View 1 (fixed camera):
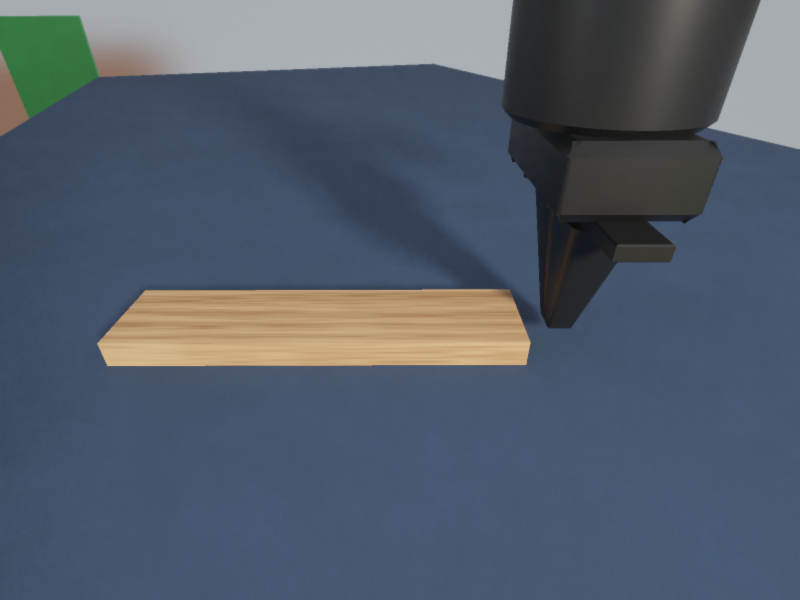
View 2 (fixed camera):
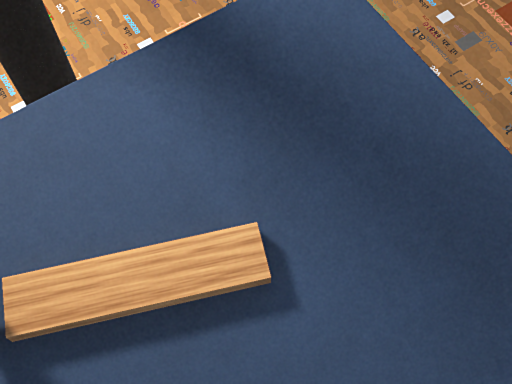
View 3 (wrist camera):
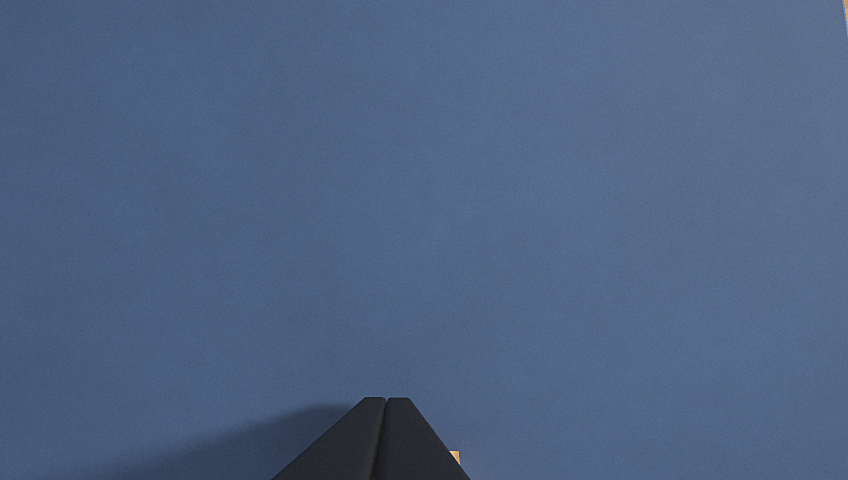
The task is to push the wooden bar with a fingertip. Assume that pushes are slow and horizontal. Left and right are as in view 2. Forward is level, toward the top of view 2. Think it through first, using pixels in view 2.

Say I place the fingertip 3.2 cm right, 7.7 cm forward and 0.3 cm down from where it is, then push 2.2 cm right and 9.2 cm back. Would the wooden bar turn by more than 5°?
Center of mass: [137, 280]
Path: [43, 213] to [56, 337]
Looking along the push, its line passes 6.1 cm right of the center of mass.
Pushing on the right turns it counterclockwise.
Answer: Yes.
